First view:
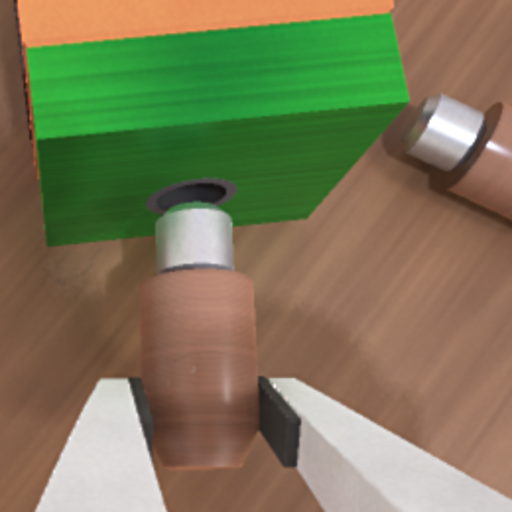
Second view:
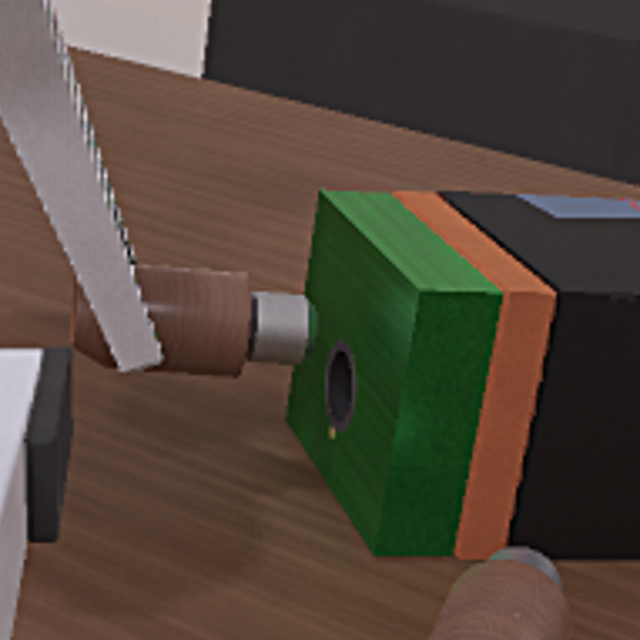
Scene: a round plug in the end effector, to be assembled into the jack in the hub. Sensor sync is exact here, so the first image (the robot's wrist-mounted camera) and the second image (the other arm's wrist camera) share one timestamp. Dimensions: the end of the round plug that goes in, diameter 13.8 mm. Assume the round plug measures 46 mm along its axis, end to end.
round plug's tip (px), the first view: (193, 212)
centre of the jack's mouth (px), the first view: (191, 197)
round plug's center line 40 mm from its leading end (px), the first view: (200, 430)
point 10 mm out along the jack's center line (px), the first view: (198, 245)
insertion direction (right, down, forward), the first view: [-0.12, -0.98, 0.17]
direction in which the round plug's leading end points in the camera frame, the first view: [-0.01, -0.98, 0.19]
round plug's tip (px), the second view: (310, 331)
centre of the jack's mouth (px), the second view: (340, 386)
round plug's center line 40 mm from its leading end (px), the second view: (107, 315)
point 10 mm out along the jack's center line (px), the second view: (292, 385)
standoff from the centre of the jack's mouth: 7.0 mm
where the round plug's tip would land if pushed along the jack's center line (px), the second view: (344, 332)
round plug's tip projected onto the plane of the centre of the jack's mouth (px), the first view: (187, 176)
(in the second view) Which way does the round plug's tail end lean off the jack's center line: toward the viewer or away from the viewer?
away
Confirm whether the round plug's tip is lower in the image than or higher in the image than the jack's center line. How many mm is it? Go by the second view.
higher, 10.7 mm
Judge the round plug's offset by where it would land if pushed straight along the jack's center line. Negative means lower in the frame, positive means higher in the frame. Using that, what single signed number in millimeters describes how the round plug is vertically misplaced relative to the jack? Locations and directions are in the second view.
+10.7 mm
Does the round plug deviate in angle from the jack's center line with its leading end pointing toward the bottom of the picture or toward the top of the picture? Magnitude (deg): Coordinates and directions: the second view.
down, 3 degrees
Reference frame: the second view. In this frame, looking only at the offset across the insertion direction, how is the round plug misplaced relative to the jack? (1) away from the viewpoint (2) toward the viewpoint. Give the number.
2
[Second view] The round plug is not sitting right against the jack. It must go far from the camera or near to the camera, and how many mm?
Far from the camera, by 1.8 mm.
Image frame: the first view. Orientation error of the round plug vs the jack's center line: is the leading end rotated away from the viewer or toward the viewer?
away
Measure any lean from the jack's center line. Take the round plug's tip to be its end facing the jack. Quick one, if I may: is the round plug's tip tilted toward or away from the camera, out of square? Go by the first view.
Away
